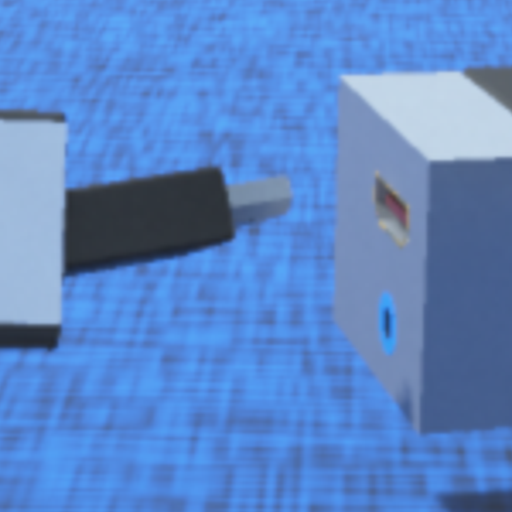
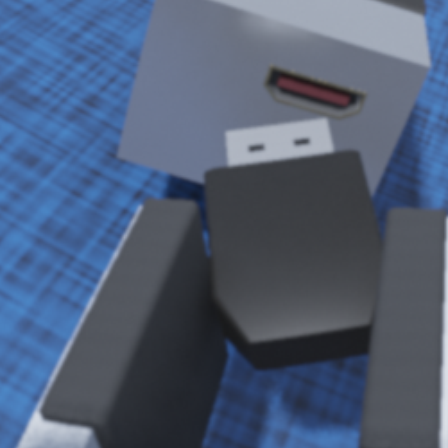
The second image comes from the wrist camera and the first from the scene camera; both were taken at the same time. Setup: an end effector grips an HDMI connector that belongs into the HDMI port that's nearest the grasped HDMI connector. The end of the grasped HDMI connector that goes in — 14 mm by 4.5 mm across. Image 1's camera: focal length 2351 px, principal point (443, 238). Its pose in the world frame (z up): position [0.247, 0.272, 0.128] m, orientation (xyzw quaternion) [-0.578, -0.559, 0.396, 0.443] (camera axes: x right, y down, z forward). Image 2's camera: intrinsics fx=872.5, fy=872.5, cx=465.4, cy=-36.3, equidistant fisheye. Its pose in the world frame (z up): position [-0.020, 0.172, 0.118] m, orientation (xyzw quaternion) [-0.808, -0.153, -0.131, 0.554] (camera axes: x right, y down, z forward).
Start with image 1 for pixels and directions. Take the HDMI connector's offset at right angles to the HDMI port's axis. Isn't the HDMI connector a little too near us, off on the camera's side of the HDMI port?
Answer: No
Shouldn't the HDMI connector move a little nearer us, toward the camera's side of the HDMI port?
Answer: Yes
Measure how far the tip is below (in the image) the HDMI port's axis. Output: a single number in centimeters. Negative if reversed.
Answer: -0.21
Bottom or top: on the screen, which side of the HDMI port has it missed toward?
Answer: top
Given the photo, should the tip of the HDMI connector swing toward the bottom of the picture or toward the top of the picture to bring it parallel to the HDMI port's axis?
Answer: Down
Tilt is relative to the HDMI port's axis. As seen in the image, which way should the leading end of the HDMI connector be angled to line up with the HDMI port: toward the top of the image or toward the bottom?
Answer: bottom
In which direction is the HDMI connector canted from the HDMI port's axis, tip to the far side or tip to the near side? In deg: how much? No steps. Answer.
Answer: Far side, 10 degrees
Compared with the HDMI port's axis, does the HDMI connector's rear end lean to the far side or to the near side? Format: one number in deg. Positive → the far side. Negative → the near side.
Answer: -10
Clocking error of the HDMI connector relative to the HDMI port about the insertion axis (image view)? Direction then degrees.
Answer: CCW 22 deg
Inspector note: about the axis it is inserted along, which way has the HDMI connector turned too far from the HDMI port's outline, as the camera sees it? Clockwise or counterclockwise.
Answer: counterclockwise
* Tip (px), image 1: (271, 200)
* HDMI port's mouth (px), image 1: (391, 212)
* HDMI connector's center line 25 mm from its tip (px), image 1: (75, 232)
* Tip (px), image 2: (277, 135)
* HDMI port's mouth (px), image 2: (313, 95)
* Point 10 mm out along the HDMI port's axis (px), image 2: (310, 133)
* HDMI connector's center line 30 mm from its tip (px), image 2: (306, 309)
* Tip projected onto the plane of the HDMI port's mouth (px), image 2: (284, 82)
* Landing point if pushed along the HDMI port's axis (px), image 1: (381, 195)
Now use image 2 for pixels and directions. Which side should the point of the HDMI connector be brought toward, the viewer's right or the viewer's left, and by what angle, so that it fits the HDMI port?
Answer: The viewer's right, 10°
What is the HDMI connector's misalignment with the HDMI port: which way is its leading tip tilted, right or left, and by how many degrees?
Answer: Left, 10 degrees
